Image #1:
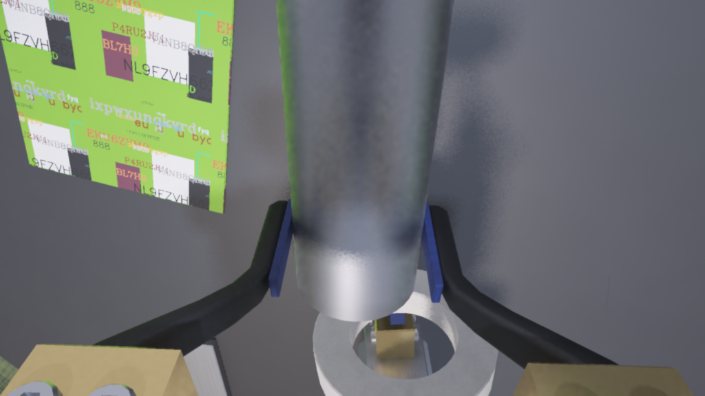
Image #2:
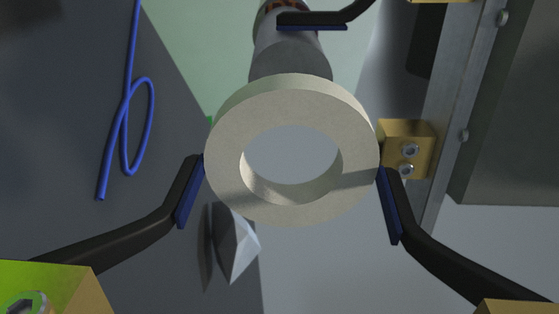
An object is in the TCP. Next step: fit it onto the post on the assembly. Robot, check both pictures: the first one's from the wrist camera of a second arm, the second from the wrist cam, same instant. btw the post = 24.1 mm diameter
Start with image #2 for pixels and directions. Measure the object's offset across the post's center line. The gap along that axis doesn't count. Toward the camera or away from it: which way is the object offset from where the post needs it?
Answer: Away
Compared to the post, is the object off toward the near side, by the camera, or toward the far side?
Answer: Toward the far side, 11 mm.
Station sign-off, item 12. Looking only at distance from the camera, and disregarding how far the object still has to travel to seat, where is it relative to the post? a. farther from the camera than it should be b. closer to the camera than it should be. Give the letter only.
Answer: a
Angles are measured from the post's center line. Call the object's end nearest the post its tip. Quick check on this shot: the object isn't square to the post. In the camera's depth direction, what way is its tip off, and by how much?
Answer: Toward the camera, 5°
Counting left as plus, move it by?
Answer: -2 mm
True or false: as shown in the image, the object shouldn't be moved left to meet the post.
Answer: True
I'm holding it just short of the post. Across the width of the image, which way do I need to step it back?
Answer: To the right.
